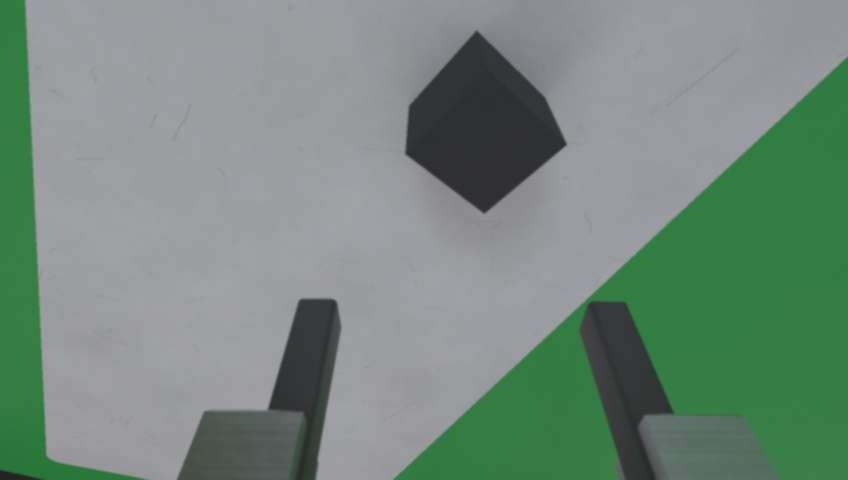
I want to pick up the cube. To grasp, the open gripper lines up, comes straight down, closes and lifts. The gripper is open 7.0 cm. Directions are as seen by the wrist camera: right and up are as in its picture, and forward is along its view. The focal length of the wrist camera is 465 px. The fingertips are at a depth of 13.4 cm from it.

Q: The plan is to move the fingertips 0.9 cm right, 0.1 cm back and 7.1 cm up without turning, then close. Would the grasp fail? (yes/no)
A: yes

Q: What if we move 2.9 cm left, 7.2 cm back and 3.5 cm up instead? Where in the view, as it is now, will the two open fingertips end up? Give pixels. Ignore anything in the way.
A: [26, 134] and [551, 139]
